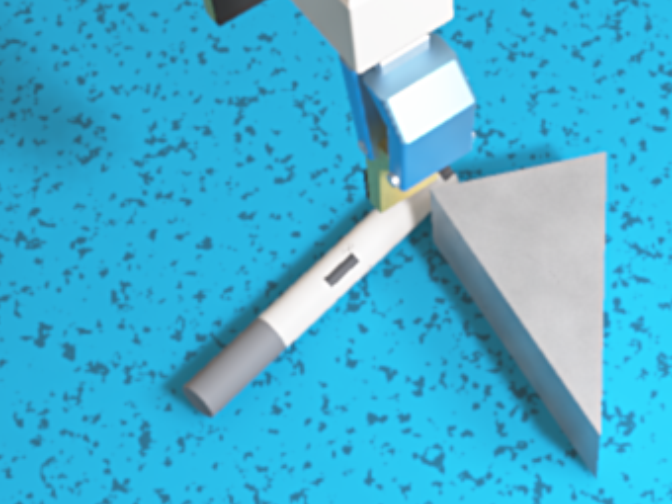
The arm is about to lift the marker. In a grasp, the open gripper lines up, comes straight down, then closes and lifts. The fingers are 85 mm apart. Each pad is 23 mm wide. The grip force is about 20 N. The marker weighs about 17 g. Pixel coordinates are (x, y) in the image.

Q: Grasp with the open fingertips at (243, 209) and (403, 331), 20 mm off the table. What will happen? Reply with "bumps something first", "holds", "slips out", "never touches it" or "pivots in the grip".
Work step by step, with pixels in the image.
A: Way in: clear.
Between the pads: nothing. They close 4 mm short of it.
Answer: never touches it
